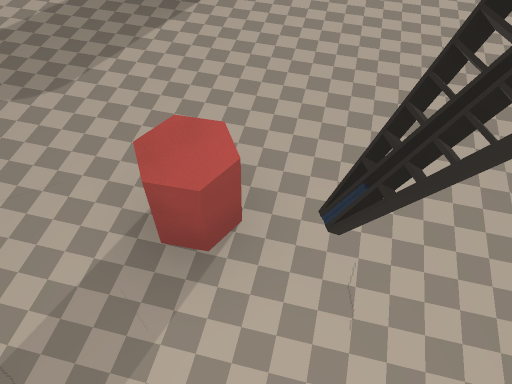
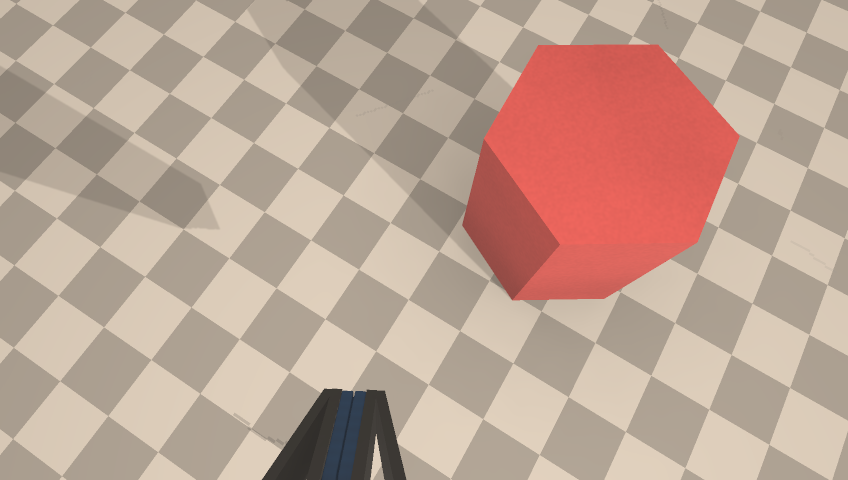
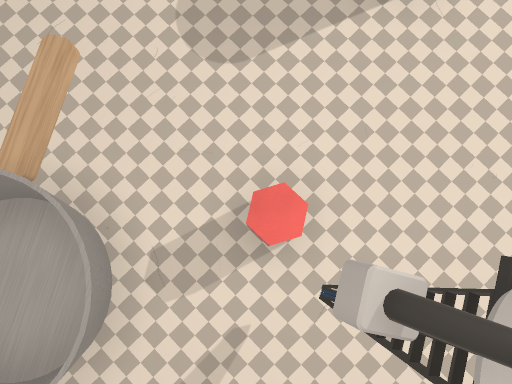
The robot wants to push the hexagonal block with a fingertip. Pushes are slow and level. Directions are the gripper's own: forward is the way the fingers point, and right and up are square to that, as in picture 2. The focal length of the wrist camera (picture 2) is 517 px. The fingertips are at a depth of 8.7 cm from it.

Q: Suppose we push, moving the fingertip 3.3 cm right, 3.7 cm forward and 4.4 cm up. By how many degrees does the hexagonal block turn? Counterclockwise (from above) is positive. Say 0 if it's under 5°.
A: -26

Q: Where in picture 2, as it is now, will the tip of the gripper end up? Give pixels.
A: (537, 114)

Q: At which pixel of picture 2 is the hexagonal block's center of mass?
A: (575, 188)

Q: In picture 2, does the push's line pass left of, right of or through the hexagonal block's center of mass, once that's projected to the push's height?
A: Left of it

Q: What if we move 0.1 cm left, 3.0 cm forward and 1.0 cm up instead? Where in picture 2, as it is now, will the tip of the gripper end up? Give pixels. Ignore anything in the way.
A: (365, 275)

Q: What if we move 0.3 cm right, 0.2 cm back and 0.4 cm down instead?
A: (370, 435)
